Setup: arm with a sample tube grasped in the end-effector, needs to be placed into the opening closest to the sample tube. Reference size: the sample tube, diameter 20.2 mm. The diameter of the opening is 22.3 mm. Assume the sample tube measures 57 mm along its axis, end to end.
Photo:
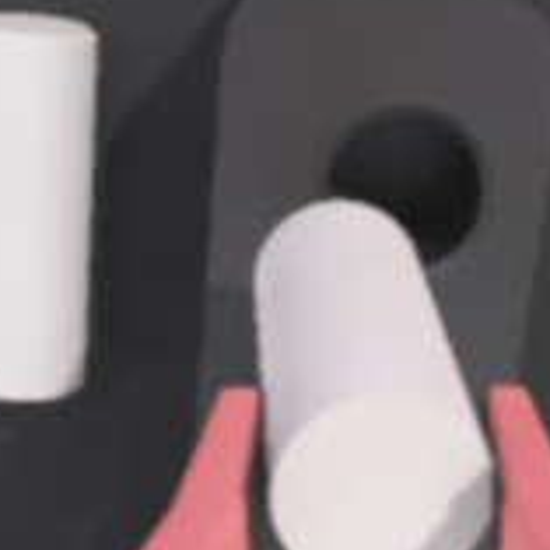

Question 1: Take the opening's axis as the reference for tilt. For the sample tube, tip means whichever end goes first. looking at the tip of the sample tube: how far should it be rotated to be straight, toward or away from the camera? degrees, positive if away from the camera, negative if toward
+3°

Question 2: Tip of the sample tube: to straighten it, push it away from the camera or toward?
Away

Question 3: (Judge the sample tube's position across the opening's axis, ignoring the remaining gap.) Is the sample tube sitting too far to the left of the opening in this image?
Yes

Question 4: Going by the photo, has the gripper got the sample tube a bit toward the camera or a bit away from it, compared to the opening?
A bit away from the camera, 1.9 mm.

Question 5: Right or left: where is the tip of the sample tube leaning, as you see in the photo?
left

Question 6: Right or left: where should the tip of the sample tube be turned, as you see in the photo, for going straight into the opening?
right

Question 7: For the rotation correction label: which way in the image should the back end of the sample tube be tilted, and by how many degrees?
Left, 4°
